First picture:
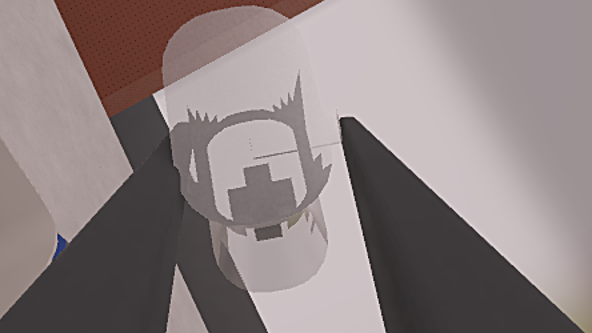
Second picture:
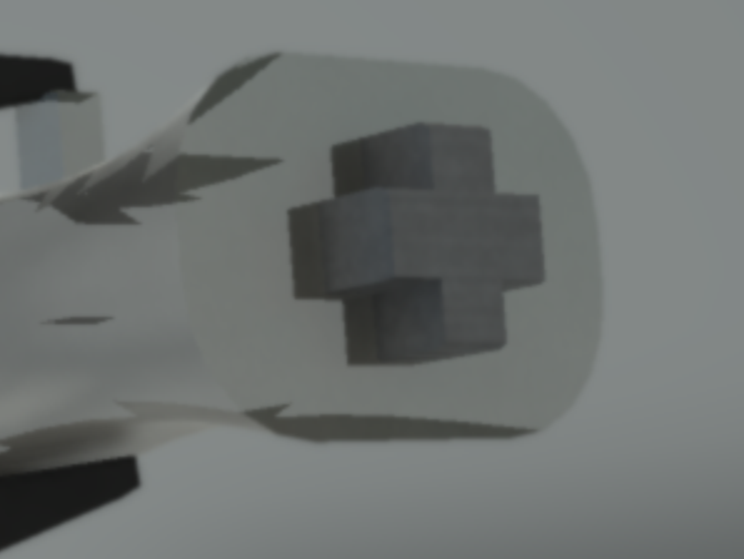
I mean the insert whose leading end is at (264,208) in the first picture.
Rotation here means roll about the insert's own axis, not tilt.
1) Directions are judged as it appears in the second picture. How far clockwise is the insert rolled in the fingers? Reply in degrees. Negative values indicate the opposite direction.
9

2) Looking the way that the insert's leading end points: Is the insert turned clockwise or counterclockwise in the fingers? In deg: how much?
counterclockwise, 9°

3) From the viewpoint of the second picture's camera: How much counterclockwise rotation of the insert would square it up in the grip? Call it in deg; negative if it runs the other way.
9

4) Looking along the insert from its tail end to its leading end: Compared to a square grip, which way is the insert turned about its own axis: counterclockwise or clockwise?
counterclockwise
